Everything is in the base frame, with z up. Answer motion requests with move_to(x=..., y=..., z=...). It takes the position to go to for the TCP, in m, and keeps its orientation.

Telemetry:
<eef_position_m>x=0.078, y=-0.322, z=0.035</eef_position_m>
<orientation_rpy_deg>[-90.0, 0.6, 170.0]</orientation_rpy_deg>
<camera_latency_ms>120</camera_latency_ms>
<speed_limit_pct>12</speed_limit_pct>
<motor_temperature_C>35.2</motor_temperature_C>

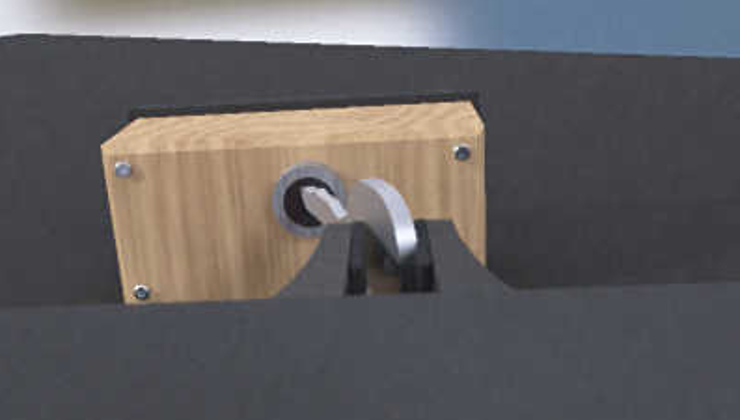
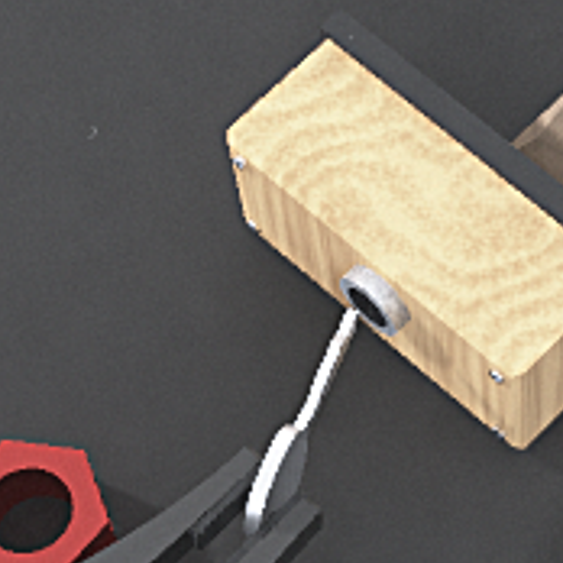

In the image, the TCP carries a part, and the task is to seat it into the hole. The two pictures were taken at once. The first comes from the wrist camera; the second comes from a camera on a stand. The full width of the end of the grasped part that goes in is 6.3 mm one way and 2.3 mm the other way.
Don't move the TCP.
move_to(x=0.078, y=-0.322, z=0.035)
